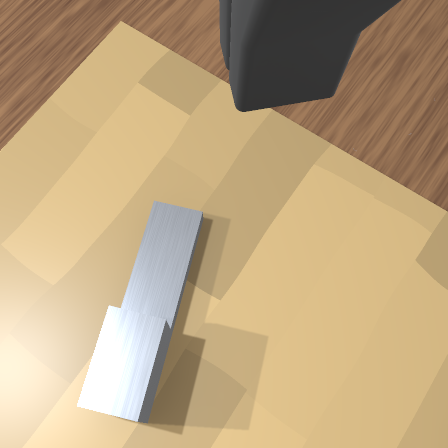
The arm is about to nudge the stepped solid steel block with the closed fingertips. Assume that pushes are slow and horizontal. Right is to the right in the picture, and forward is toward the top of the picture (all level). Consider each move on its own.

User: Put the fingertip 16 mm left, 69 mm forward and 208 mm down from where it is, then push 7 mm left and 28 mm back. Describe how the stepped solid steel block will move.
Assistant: It slides along with almost no turn.

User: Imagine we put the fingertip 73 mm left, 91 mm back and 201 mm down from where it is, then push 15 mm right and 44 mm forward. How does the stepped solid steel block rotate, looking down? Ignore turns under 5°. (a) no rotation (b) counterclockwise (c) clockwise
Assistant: a
